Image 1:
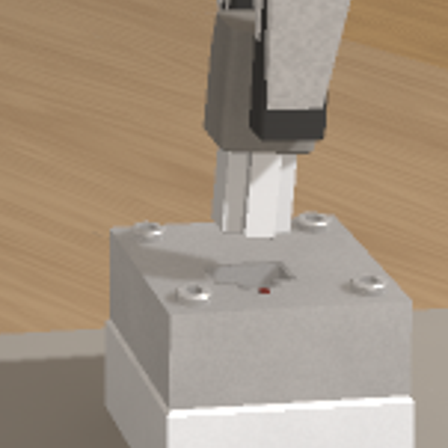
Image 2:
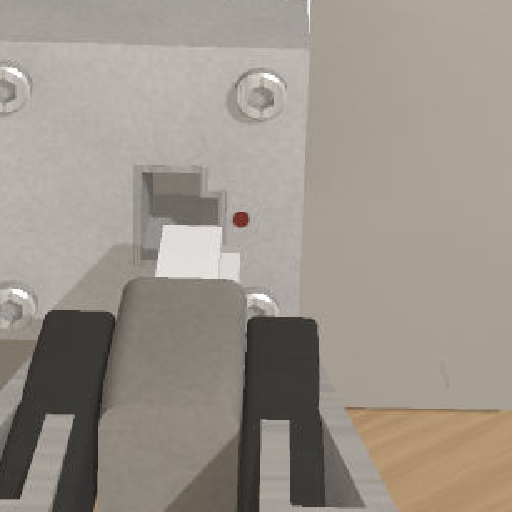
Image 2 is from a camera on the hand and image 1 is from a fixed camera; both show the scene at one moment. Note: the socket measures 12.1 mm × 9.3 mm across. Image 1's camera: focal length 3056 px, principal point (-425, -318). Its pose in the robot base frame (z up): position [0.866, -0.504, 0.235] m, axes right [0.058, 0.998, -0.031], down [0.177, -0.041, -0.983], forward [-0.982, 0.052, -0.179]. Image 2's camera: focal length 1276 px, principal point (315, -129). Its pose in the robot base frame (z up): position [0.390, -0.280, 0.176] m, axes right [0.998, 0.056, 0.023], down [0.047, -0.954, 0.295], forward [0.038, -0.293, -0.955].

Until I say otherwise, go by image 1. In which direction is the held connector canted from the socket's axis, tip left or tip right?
left
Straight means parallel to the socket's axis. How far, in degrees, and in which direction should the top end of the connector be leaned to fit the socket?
5° to the left
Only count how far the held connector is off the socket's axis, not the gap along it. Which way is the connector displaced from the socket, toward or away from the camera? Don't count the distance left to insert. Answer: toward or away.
toward
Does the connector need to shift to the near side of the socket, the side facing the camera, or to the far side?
far
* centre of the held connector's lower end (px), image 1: (250, 226)
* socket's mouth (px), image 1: (249, 273)
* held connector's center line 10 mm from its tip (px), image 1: (255, 169)
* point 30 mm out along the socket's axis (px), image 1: (251, 104)
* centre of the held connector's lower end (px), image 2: (191, 271)
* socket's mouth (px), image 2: (170, 216)
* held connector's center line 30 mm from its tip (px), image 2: (172, 442)
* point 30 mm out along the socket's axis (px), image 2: (144, 384)
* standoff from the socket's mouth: 9.6 mm
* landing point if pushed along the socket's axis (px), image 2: (196, 224)
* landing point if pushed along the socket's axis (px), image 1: (249, 280)
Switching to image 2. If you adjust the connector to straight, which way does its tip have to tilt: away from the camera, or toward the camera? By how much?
Toward the camera, 5 degrees
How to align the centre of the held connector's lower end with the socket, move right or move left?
left
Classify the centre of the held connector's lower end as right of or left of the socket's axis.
right
